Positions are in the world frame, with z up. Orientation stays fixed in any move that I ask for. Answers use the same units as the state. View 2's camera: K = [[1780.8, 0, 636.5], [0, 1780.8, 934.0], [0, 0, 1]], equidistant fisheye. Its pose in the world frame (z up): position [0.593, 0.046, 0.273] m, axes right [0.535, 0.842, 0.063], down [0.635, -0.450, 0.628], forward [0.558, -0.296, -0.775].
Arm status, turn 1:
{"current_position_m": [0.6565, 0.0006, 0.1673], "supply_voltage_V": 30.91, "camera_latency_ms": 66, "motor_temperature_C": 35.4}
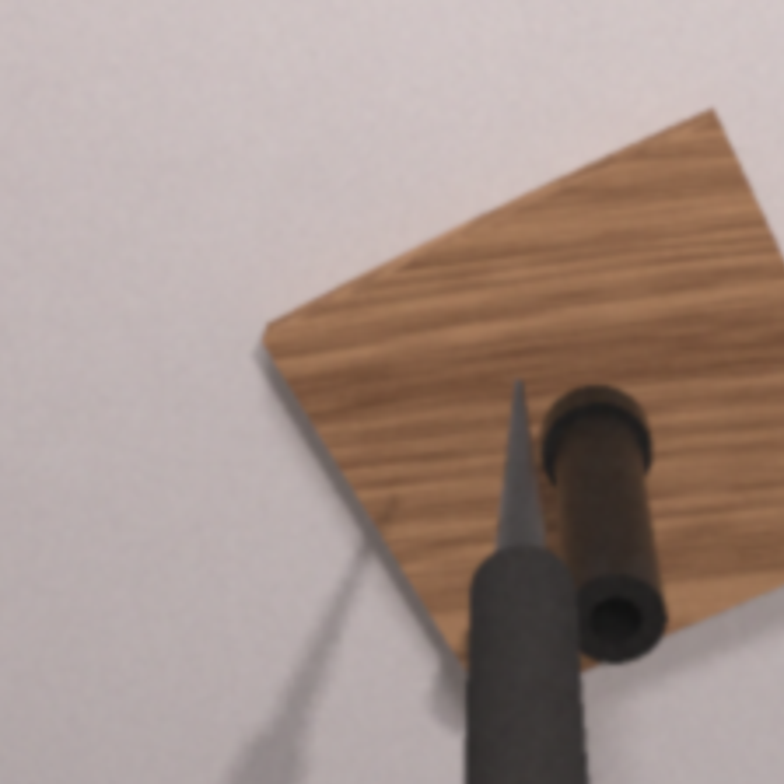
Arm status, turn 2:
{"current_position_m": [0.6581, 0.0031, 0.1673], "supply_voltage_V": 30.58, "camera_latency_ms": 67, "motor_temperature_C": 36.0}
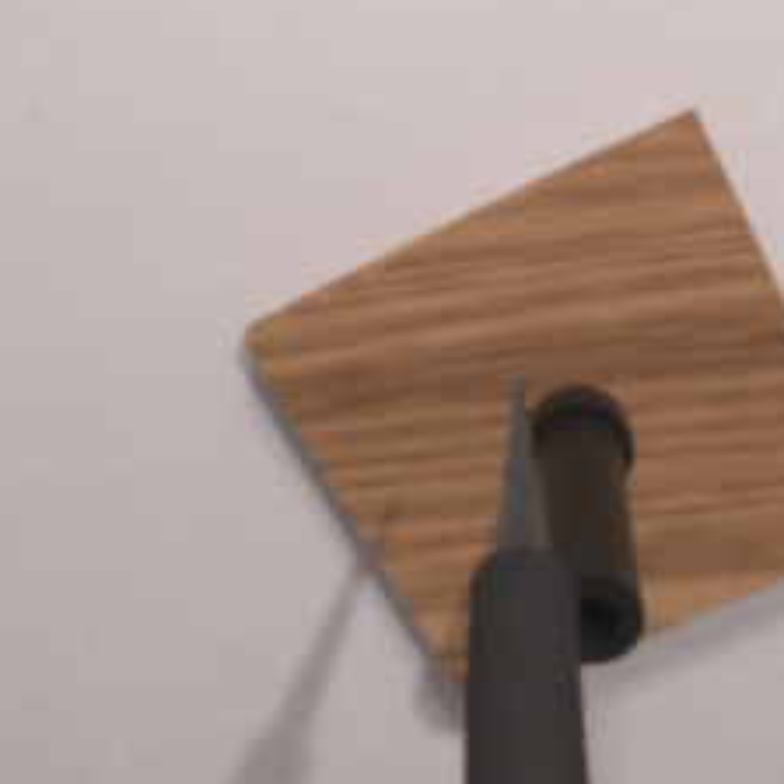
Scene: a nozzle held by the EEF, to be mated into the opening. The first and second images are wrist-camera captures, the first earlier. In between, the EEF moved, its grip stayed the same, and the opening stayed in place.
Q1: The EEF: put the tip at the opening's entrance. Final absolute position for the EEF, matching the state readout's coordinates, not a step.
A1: [0.6909, -0.0076, 0.1672]
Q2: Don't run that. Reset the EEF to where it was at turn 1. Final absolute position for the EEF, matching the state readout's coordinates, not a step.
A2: [0.6565, 0.0006, 0.1673]
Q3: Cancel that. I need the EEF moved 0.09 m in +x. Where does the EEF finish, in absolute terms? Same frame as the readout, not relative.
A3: [0.7481, 0.0031, 0.1673]
